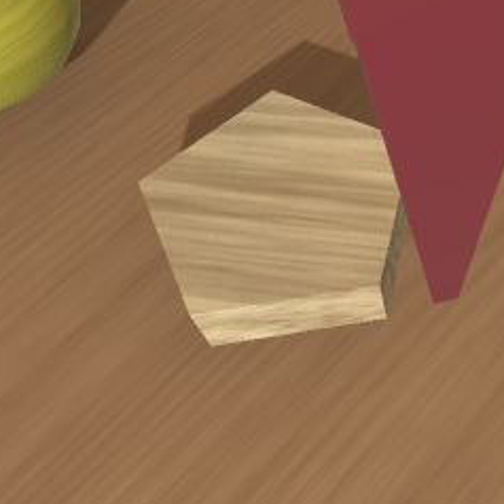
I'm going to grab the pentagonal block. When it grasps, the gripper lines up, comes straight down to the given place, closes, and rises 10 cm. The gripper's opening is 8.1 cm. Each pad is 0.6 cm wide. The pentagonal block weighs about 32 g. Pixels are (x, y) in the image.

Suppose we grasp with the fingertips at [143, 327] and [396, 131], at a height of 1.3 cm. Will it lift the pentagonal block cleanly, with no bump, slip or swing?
Yes
